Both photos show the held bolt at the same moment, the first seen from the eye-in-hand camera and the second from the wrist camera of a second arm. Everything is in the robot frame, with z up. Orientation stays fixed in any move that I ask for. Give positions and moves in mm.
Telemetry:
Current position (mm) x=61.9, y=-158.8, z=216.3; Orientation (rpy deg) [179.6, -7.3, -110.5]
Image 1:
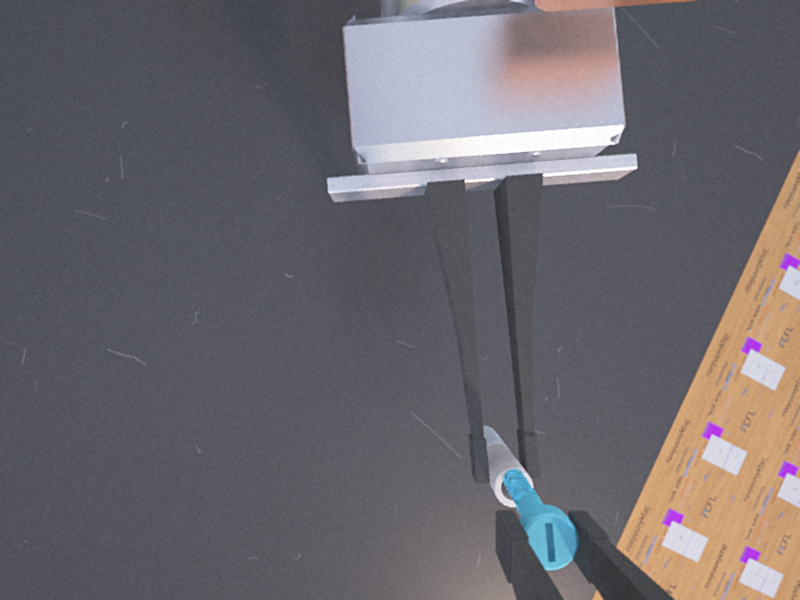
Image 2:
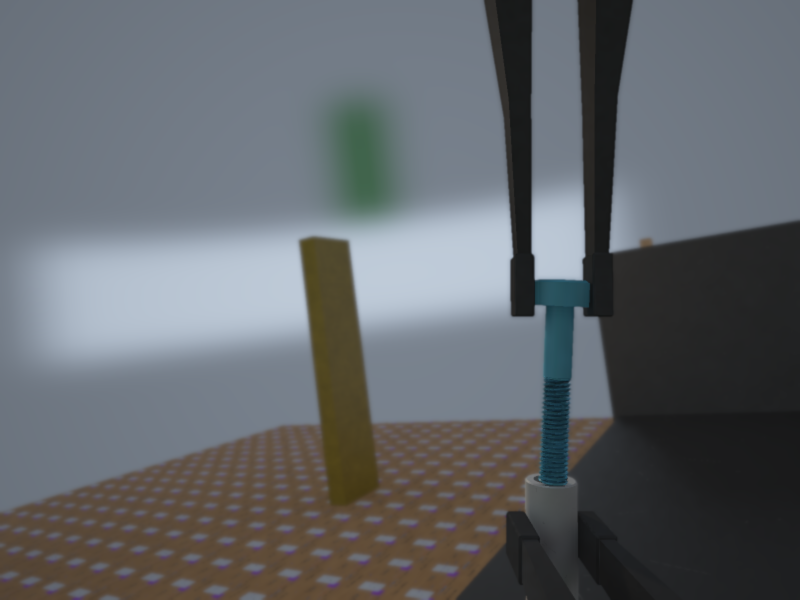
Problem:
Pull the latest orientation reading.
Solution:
[179.6, -7.3, -110.5]
